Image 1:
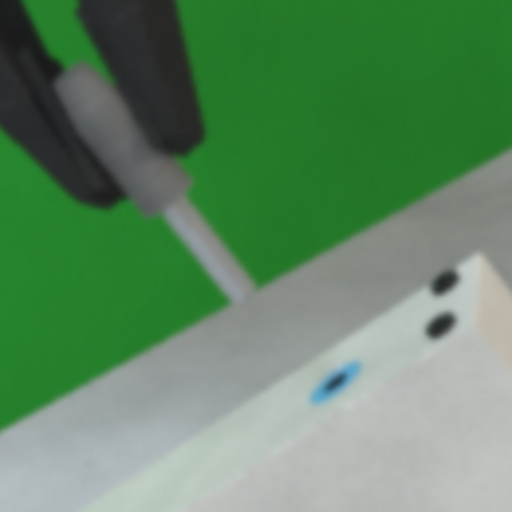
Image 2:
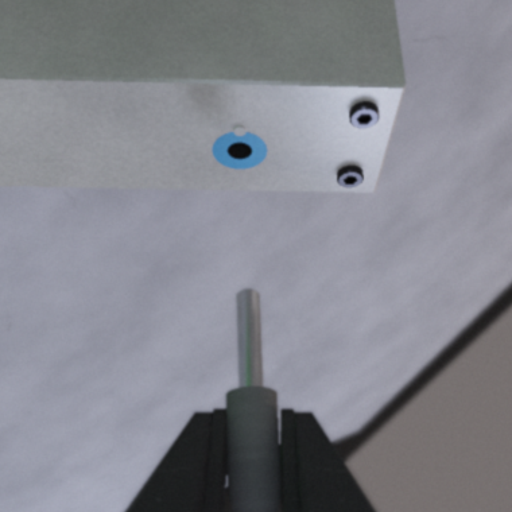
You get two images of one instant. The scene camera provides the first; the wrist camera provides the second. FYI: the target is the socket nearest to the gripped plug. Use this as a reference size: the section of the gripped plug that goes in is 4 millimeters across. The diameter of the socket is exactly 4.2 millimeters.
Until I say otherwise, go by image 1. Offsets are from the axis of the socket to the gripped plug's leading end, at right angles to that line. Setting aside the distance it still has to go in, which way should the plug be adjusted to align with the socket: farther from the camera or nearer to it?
Farther
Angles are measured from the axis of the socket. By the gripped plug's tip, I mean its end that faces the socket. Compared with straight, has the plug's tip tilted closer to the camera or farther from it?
Farther from the camera.
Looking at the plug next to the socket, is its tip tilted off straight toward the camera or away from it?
Its tip is tilted off away from the camera.
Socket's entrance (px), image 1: (335, 382)
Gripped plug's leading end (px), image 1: (246, 296)
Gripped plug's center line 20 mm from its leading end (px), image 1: (159, 186)
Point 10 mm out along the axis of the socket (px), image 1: (293, 331)
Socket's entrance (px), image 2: (239, 150)
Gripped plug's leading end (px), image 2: (247, 292)
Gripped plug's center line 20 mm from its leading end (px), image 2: (251, 406)
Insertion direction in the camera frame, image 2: [-0.01, -0.89, 0.45]
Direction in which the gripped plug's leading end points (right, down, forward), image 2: [-0.04, -0.92, 0.40]
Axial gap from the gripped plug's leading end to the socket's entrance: 21.3 mm
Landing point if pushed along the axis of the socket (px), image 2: (247, 190)
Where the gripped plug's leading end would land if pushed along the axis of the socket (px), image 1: (338, 410)
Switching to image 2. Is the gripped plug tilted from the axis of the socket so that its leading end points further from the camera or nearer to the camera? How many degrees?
Nearer, 3°
